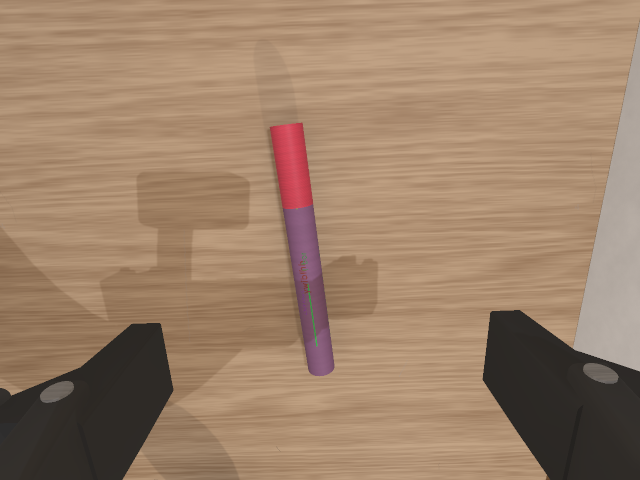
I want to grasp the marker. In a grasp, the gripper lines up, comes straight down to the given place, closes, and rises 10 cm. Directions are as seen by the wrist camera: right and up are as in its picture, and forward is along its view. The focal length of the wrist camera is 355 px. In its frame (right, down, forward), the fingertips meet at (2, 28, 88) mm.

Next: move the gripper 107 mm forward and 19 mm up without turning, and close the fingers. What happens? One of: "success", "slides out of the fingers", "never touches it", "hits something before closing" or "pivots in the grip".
success
